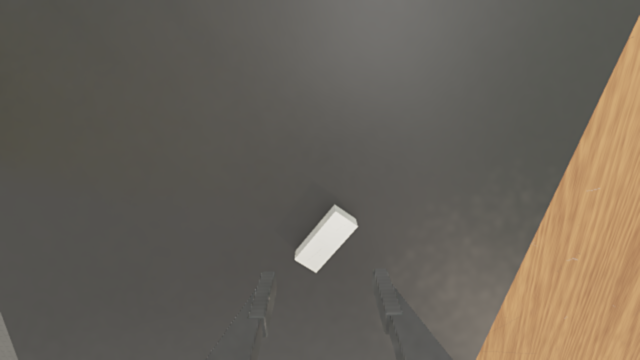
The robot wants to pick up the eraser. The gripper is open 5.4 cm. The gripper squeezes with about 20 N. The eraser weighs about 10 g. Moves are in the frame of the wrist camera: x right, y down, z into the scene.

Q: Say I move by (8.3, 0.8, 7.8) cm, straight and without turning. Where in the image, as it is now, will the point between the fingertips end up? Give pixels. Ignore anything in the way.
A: (419, 253)

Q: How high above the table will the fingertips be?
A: -0.6 cm

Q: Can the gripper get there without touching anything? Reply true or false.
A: false
